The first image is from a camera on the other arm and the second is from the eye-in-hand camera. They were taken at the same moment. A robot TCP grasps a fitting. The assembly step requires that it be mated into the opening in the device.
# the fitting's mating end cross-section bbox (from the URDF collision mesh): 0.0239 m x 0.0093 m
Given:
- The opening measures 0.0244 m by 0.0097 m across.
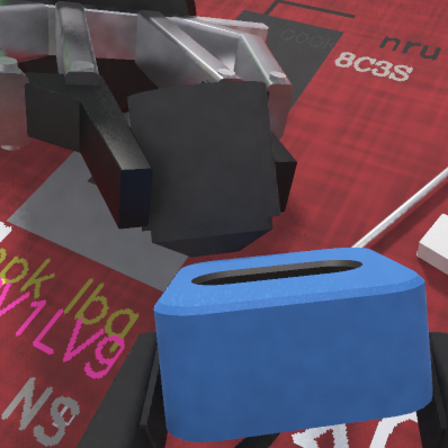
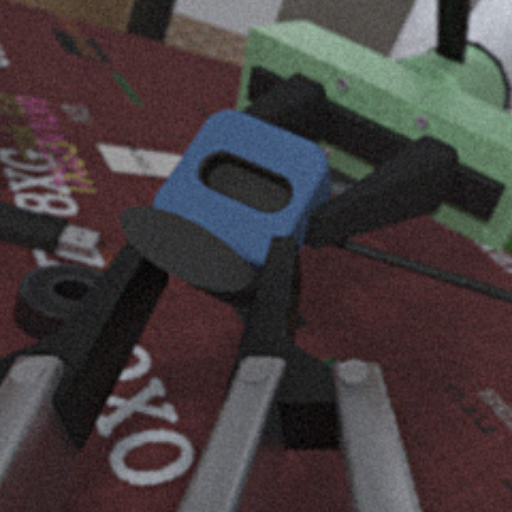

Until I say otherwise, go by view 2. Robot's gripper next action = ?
Tilt the fitting's tail end 5° toward the top of the picture, pivoting on its leading end. Roll it 4° counterclockwise, as seen from its tail end. Shift the fitting 26.7 mm toward the top of the picture. Then slide it straight in.
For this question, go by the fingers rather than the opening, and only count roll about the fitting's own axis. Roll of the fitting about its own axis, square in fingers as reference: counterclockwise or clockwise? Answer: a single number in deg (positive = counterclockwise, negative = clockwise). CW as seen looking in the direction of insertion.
-29
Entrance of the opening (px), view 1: x=277, y=271
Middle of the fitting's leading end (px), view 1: x=215, y=254
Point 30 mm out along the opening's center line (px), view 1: x=259, y=71
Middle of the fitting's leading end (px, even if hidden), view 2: x=231, y=282
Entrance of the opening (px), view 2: x=245, y=181
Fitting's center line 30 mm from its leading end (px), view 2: x=188, y=251
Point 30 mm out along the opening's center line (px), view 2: x=212, y=117
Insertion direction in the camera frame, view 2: [-0.04, 0.35, 0.94]
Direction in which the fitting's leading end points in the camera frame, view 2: [-0.03, 0.27, 0.96]
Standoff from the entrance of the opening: 0.4 mm
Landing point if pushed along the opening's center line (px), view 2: x=232, y=282
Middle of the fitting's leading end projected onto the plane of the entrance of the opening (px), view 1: x=215, y=255
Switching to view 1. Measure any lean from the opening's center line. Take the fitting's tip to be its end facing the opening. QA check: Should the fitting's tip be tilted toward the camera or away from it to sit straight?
The tip should be tilted 5° away from the camera.
